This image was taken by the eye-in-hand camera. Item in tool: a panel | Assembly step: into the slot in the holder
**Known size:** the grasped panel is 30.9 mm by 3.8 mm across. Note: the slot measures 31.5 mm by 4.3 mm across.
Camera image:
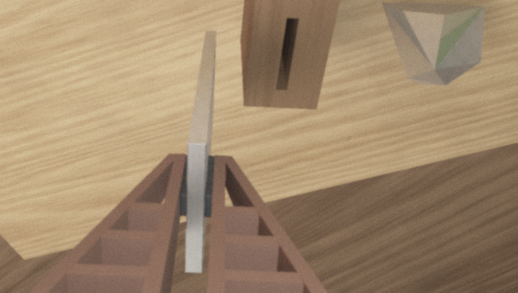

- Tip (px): (209, 72)
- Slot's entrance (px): (286, 55)
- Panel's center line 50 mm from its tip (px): (204, 126)
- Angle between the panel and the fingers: 0.0 degrees
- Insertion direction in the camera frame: [0.00, -0.64, 0.77]
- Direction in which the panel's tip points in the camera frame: [0.01, -0.36, 0.93]
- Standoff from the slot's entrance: 5.0 mm
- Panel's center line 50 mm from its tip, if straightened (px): (207, 172)
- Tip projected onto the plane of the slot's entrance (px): (209, 64)

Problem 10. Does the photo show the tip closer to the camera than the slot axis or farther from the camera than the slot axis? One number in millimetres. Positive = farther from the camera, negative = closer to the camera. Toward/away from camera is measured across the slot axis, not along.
1.4

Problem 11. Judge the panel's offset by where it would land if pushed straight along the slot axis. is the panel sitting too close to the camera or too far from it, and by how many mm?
too far from the camera, 1.4 mm

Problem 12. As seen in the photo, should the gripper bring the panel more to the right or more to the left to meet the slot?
It should bring it more to the right.

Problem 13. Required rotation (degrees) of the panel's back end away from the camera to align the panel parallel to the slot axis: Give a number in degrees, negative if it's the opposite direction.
18.6
